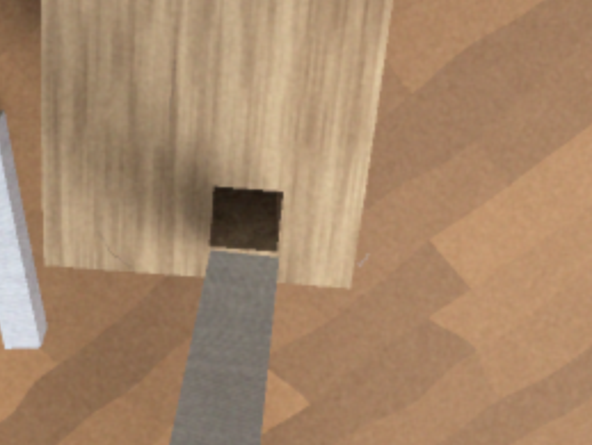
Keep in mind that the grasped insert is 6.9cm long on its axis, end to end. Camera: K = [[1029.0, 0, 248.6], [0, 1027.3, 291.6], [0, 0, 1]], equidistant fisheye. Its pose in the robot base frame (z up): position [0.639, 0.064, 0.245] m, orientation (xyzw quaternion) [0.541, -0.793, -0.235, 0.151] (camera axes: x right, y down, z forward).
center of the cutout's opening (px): [245, 219]
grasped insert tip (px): [242, 282]
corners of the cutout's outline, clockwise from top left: [213, 186], [283, 191], [277, 252], [209, 246]
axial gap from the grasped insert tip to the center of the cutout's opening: 11 mm
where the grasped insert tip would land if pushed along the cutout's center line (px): [243, 246]
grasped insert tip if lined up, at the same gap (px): [244, 254]

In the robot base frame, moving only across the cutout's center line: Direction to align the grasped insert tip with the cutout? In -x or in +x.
+x

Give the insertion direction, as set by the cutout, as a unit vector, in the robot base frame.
[0.00, 0.00, -1.00]

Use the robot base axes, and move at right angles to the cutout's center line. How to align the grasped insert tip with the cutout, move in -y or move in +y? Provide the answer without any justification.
-y

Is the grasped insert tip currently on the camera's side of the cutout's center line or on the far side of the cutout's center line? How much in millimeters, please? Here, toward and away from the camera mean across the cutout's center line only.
5 mm to the far side

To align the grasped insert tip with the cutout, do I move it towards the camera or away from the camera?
towards

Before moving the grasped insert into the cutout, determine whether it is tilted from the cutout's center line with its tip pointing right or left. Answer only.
right

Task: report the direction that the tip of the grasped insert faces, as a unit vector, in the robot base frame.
[-0.02, -0.06, -1.00]
